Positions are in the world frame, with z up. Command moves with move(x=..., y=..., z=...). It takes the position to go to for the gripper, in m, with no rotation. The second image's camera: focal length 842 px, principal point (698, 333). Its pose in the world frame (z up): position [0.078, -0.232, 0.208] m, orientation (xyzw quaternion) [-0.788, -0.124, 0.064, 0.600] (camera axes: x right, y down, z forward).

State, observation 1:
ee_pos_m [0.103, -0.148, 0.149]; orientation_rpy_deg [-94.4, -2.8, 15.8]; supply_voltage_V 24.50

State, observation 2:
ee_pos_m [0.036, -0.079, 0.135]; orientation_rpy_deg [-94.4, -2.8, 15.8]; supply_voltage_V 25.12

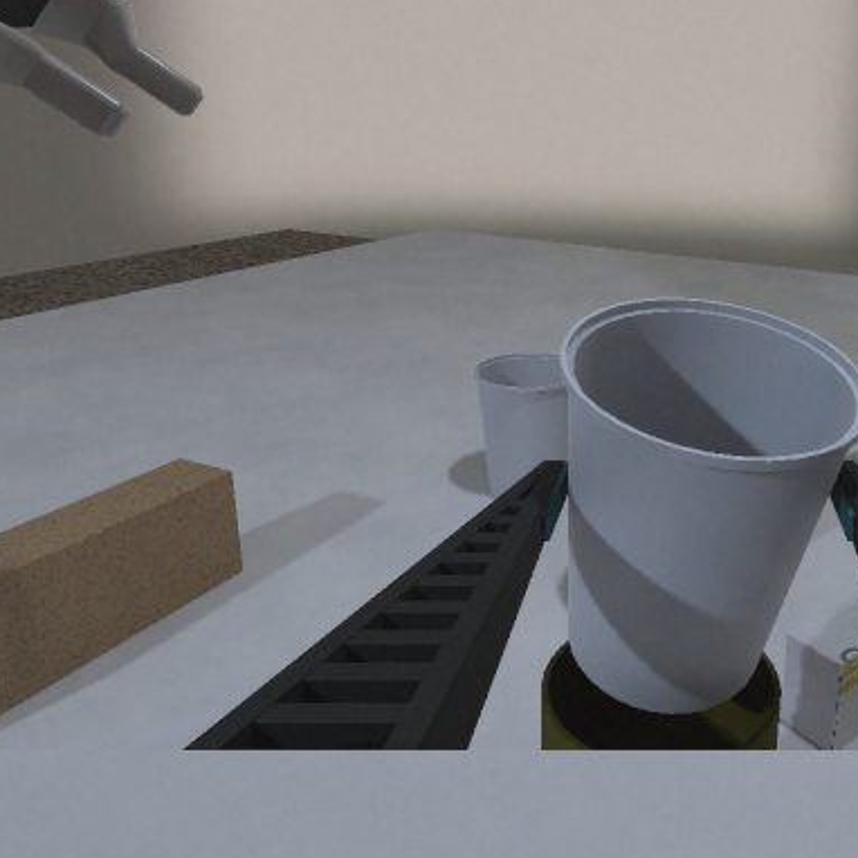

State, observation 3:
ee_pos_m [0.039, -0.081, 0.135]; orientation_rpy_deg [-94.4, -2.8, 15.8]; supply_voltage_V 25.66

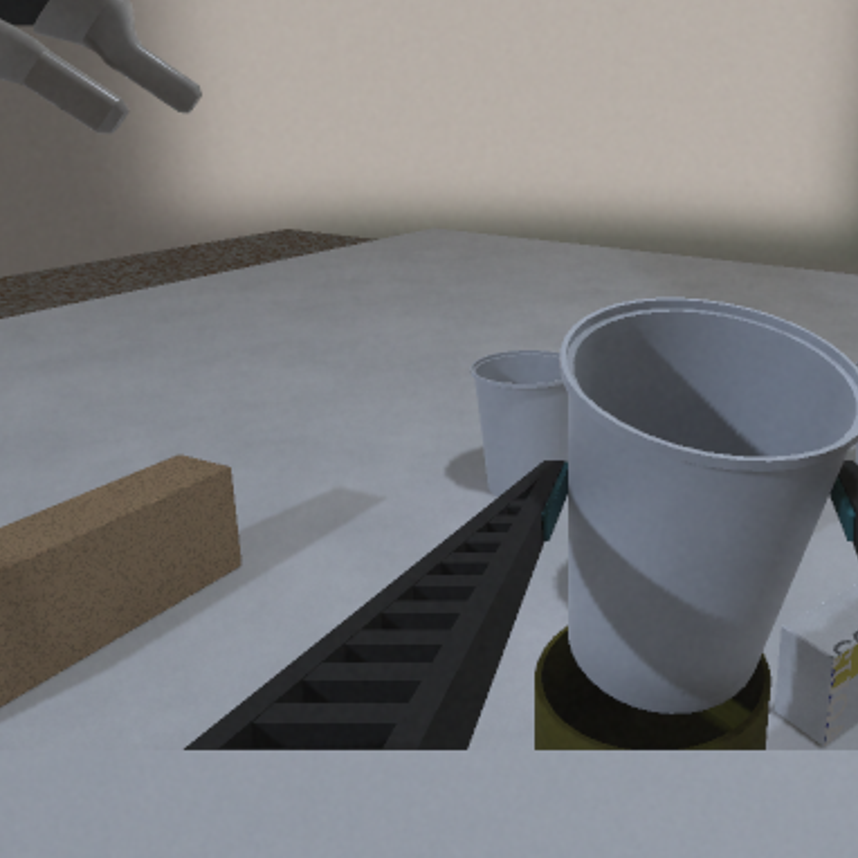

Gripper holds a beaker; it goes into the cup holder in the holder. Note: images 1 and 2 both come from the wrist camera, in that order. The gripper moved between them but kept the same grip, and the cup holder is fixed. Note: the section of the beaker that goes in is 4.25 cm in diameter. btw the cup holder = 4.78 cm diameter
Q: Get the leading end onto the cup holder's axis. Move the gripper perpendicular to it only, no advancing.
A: move(x=0.039, y=-0.087, z=0.135)

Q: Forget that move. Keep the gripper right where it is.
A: move(x=0.039, y=-0.081, z=0.135)

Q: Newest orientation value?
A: [-94.4, -2.8, 15.8]

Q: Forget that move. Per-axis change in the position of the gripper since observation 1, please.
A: [-0.064, 0.067, -0.014]

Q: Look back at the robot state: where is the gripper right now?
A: [0.039, -0.081, 0.135]
